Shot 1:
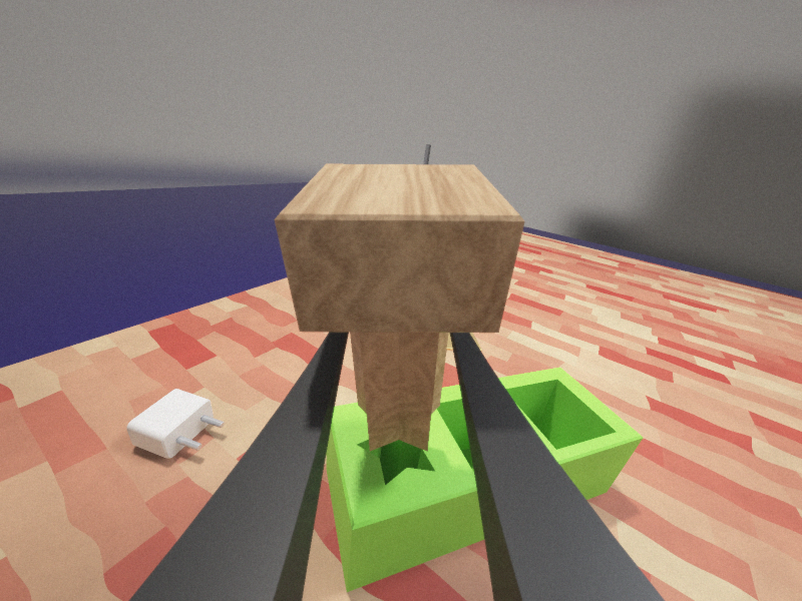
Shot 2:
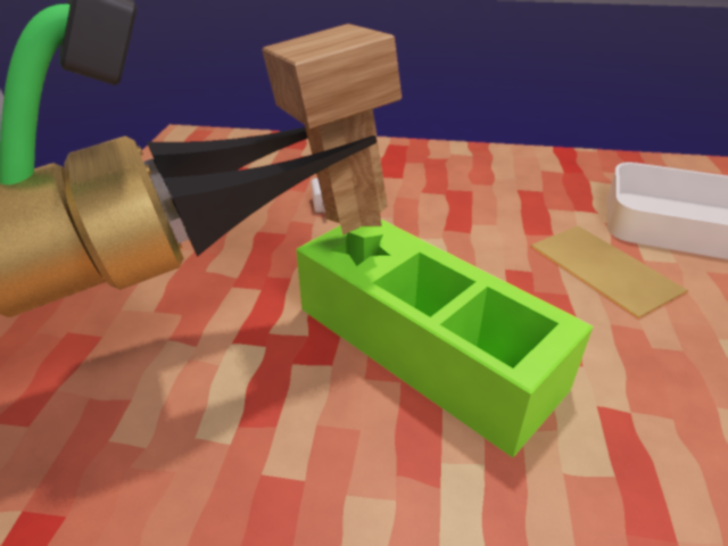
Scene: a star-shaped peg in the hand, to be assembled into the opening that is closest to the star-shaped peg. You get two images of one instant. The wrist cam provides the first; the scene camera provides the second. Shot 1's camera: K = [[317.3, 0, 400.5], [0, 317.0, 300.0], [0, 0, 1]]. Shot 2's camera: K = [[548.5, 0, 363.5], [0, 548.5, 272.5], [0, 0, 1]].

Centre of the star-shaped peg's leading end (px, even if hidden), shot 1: (398, 418)
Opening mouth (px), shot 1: (398, 446)
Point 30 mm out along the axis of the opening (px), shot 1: (405, 404)
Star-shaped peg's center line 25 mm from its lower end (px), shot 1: (399, 384)
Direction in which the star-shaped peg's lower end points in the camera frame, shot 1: [-0.01, 0.83, 0.56]
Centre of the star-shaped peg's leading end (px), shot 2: (359, 219)
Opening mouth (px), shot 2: (361, 247)
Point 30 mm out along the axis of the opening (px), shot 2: (361, 209)
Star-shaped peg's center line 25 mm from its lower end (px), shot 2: (352, 185)
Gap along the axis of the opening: 21.4 mm
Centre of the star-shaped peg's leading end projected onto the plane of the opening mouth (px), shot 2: (359, 245)
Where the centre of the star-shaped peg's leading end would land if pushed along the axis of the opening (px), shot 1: (394, 447)

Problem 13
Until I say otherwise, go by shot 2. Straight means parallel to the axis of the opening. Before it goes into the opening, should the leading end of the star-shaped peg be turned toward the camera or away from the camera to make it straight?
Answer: away

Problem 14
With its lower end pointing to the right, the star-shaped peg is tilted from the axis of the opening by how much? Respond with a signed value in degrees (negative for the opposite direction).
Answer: 9

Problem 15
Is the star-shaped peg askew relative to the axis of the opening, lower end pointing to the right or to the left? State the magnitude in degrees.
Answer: 9° right

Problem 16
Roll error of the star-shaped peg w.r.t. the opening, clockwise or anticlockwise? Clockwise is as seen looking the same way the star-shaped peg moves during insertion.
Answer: Clockwise

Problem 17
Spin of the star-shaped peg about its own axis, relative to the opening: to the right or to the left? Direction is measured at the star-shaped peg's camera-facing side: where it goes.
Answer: Left

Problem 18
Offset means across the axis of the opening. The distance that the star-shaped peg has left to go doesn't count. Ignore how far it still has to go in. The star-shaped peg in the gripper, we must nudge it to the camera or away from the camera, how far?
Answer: To the camera, 1.8 mm.

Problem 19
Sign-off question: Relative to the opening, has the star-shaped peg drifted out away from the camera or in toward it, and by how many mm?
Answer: Out away from the camera, 1.8 mm

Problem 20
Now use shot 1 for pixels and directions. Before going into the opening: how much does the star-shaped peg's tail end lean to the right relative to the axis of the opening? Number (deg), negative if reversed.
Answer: -5

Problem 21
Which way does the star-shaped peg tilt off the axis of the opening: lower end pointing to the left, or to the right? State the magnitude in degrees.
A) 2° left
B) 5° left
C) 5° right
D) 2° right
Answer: C
